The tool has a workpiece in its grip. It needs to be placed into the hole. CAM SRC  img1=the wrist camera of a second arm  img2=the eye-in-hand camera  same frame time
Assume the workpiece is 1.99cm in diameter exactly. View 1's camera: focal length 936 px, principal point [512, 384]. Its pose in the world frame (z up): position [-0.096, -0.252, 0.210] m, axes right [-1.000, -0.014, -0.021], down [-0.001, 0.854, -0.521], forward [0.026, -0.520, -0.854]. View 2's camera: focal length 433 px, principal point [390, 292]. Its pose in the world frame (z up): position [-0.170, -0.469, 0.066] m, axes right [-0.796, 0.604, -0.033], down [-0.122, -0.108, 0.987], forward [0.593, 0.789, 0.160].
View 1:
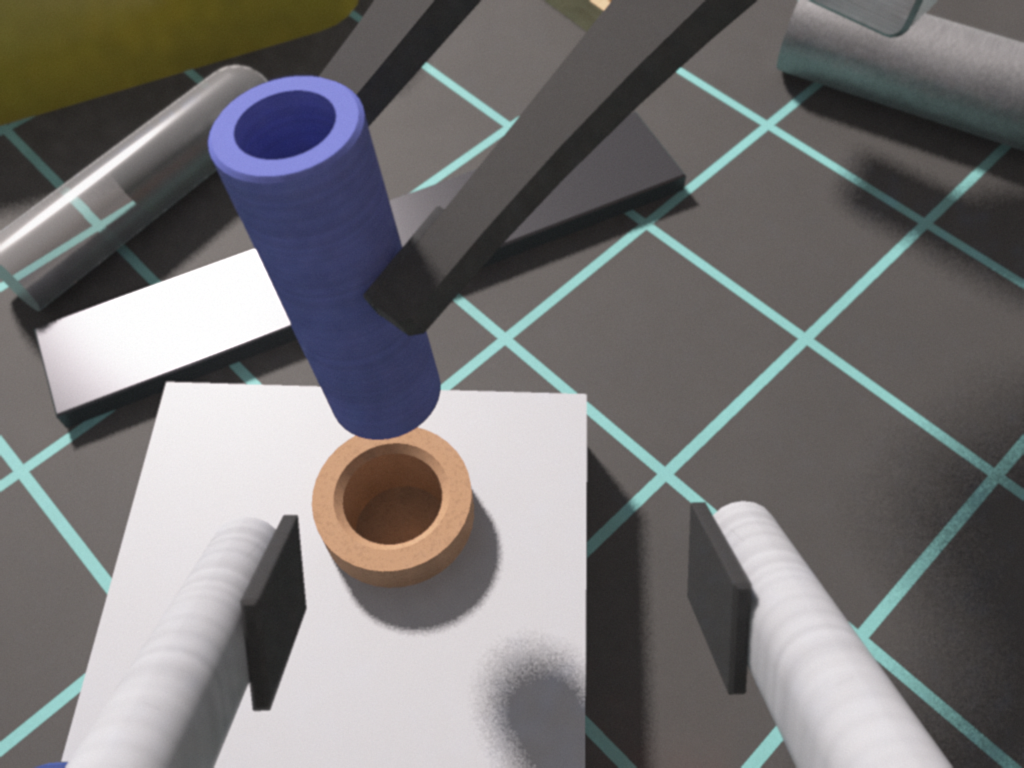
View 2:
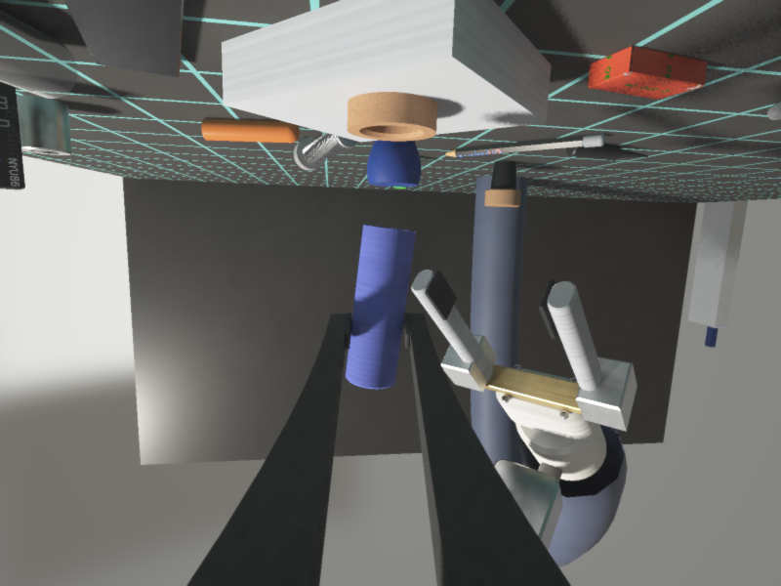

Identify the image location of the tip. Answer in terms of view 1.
[385, 392]
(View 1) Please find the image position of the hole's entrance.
[391, 494]
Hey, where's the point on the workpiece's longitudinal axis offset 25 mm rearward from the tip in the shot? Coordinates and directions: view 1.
[352, 302]
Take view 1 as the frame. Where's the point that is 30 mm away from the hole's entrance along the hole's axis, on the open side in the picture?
[369, 425]
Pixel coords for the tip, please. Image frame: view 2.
[389, 228]
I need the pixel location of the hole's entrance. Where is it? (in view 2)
[391, 132]
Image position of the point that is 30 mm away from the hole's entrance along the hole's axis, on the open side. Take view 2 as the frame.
[389, 213]
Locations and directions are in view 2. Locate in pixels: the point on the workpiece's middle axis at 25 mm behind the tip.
[381, 293]
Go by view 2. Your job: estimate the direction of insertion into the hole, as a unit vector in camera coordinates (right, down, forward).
[0.03, -0.99, -0.16]
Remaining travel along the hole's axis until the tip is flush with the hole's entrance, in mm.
35.4 mm
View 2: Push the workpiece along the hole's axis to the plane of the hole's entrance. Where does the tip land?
[392, 129]
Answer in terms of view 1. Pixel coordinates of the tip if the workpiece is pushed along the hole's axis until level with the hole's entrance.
[408, 478]
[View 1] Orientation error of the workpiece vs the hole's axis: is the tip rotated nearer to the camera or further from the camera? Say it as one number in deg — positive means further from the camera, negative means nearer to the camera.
-4
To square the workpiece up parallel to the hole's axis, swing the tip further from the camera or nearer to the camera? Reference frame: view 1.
further
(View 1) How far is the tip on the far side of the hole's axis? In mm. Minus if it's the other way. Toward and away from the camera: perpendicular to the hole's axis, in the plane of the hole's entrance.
2.5
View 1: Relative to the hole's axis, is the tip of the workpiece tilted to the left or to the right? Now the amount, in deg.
3° right
